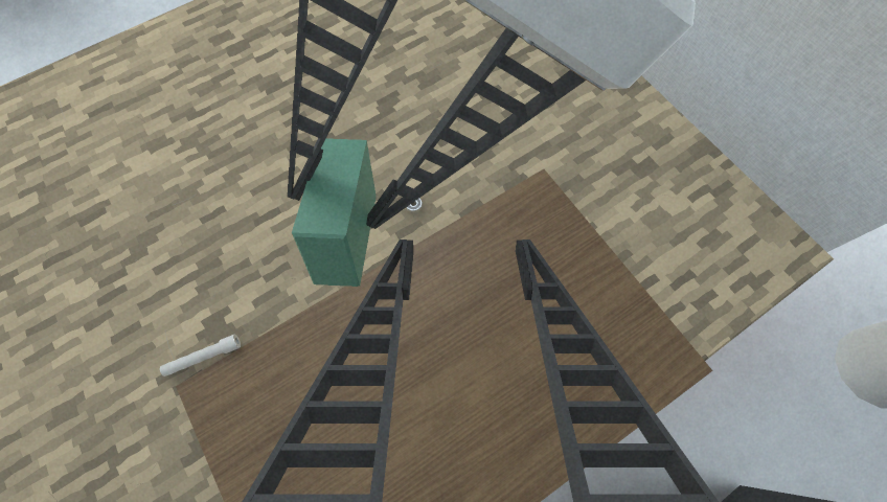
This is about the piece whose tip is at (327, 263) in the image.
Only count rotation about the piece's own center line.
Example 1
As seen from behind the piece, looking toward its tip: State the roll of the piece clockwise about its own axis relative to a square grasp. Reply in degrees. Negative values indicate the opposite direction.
32
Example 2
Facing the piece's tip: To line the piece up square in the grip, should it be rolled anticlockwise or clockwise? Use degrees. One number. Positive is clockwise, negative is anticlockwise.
32
